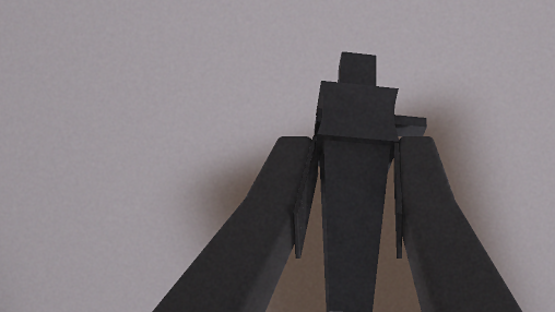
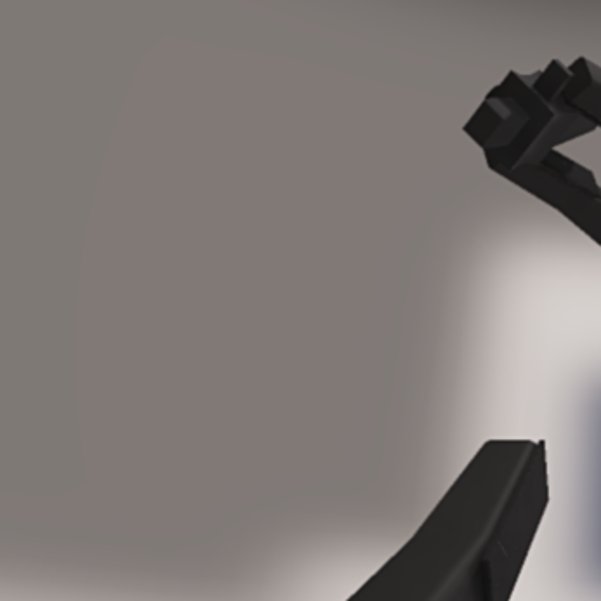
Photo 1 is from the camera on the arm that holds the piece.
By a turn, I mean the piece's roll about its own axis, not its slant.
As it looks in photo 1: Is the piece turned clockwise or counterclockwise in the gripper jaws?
clockwise

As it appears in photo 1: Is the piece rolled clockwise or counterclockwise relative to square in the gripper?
clockwise

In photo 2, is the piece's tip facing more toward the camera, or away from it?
toward

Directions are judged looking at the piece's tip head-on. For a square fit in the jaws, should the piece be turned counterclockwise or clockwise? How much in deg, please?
clockwise, 10 degrees
